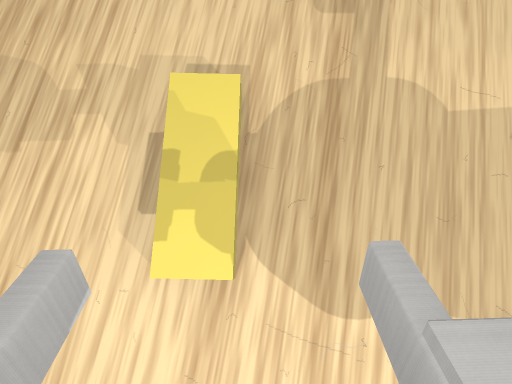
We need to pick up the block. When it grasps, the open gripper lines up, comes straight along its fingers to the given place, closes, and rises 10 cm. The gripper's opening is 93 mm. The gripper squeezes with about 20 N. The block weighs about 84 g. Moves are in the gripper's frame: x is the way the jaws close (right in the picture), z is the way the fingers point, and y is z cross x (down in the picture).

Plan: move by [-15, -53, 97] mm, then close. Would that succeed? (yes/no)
no
